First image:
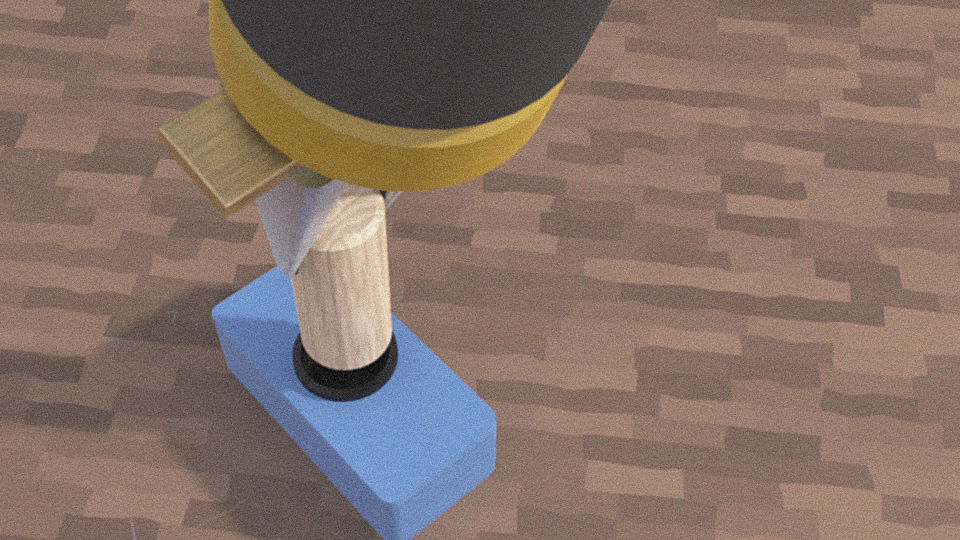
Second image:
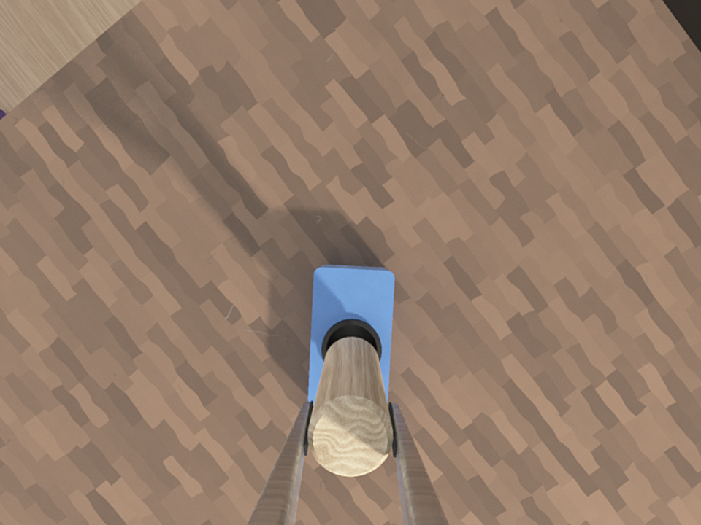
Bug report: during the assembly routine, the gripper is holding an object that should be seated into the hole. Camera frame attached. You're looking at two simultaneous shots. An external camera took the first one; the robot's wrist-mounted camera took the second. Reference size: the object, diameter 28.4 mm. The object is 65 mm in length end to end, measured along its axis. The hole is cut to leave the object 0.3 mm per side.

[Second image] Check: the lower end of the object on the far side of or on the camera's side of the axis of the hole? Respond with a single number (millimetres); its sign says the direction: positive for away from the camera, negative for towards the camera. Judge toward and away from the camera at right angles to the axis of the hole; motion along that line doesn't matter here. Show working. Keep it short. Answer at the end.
The second image: tip at (351, 362), hole at (351, 350)
The first image: tip at (346, 334), hole at (344, 351)
Let g be the gap along the axis, d the offset away from the second image's camera, and s the offset to the right in the second image
s ≈ 0.2 mm
In the second image it looks 6.0 mm out along the axis: 0.3 g + 0.95 d = 6.0
In the first image it looks 5.1 mm out along the axis: 0.56 g - 0.7 d + 0.44 s = 5.1
Solving: g = 12.1 mm, d = 2.5 mm
Final answer: 2.5
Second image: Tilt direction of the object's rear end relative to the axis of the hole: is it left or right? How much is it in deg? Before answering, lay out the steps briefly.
Tip at (351, 362)
50 mm back along its center line: (350, 414)
If it were straight, that would be at (350, 409)
The difference has a component of 0.1 px left
At about 2.69 px/mm, that's 0.1 / 2.69 = 0.0 mm
Its rear end leans asin(0.0 / 50) = 0° that way
Final answer: 0°
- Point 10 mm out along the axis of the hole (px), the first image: (342, 333)
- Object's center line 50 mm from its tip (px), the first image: (335, 238)
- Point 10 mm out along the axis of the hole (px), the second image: (351, 356)
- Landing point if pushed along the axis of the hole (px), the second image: (351, 354)
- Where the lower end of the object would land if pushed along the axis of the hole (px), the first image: (350, 355)
